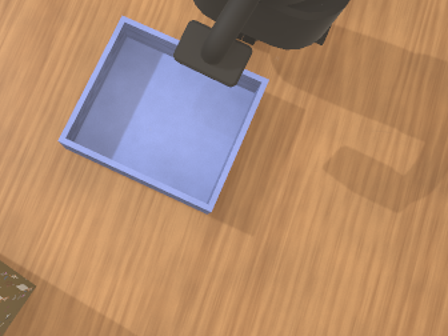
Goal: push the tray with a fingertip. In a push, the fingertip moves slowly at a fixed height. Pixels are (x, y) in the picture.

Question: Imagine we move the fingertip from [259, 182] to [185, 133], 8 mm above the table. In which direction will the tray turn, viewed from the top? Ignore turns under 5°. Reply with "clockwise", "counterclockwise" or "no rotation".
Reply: no rotation
